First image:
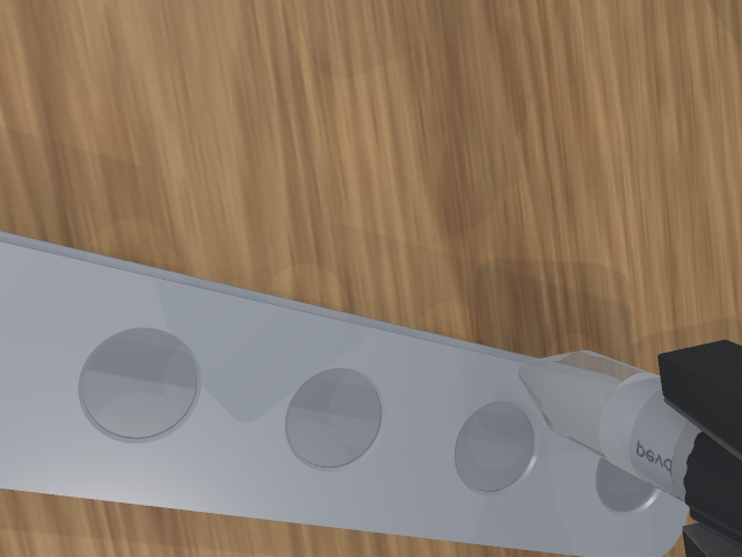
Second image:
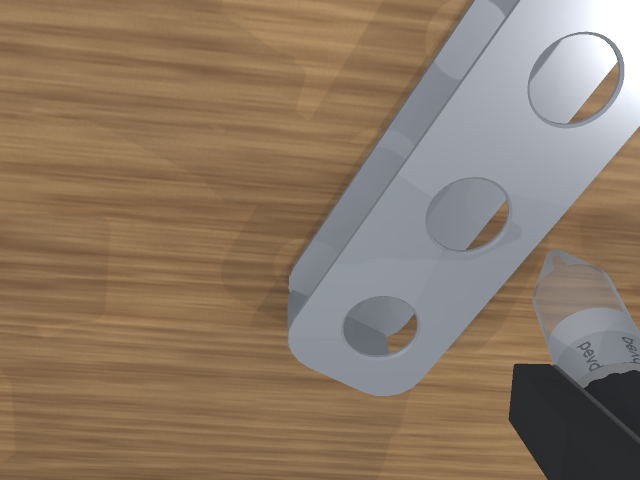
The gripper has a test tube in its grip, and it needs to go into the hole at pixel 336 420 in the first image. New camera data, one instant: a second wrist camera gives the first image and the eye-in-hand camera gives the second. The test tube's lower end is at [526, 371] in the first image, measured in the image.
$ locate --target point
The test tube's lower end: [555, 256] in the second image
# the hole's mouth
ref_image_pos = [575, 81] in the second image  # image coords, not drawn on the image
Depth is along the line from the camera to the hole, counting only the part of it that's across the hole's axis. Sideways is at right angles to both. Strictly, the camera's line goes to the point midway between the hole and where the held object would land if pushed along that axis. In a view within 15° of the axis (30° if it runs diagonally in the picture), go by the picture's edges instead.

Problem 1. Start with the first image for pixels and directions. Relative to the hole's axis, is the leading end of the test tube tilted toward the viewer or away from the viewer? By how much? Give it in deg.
toward, 7°

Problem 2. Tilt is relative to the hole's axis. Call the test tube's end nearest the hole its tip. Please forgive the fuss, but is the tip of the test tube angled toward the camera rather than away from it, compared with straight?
Yes

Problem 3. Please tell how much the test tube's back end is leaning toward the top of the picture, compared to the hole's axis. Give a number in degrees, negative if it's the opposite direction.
-1

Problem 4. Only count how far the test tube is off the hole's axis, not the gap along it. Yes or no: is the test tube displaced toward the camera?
No

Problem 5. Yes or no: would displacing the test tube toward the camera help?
Yes
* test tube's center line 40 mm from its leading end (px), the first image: [689, 443]
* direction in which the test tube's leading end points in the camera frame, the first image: [-0.45, -0.17, 0.88]
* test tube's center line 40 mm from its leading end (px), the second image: [609, 381]
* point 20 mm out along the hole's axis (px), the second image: [616, 108]
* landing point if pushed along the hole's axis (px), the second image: [540, 236]
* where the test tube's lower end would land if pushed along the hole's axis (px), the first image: [500, 361]
